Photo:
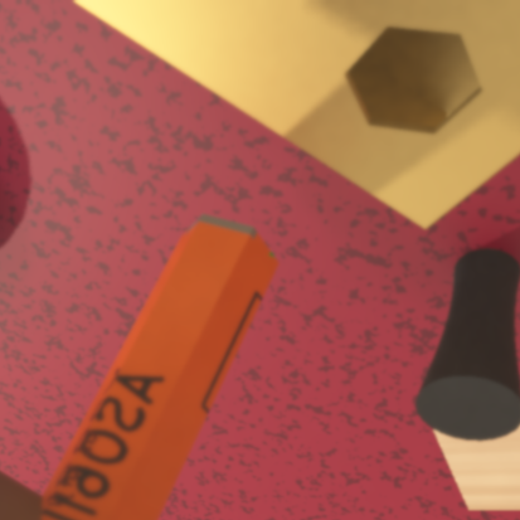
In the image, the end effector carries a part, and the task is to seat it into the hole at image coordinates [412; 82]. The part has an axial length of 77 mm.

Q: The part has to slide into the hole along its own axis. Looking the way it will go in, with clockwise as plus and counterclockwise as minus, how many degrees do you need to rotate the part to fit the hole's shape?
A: +2°

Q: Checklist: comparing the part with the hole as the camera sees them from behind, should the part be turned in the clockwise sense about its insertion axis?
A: Yes

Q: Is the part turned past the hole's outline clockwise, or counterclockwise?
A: counterclockwise

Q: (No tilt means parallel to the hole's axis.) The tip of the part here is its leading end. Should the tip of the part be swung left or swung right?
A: It should be swung left.

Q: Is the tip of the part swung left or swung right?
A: It's swung right.

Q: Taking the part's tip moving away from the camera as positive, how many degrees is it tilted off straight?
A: -10°

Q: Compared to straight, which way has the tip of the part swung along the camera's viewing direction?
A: Toward the camera

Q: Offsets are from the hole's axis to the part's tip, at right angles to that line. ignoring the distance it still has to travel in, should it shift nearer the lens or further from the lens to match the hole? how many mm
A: nearer the lens, 37.8 mm

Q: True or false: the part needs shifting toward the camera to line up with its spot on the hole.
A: True

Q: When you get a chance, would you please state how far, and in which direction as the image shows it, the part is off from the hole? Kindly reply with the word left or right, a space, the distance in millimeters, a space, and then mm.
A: left 18.5 mm

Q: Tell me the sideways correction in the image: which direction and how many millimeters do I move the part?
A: Right, 18.5 mm
